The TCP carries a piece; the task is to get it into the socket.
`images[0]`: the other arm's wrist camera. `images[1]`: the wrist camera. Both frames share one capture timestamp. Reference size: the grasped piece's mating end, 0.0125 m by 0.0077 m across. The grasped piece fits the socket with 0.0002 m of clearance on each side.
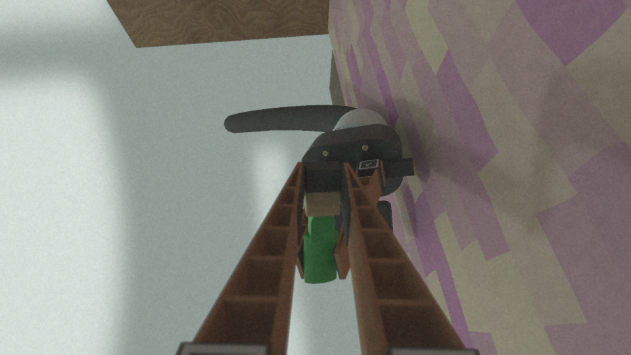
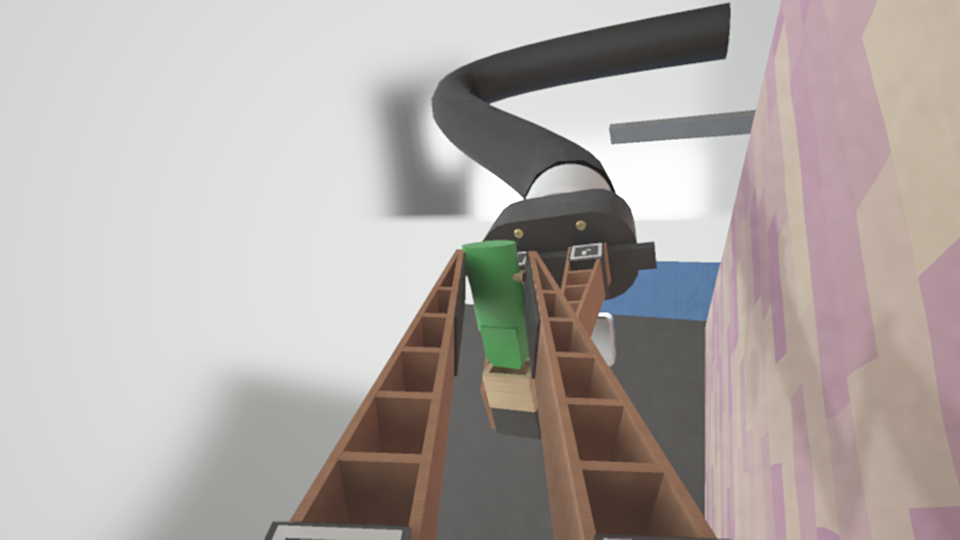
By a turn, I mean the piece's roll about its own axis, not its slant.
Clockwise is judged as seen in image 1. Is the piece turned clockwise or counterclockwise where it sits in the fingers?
Counterclockwise

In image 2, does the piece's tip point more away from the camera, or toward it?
Away

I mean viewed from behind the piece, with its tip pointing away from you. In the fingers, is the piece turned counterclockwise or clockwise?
Clockwise
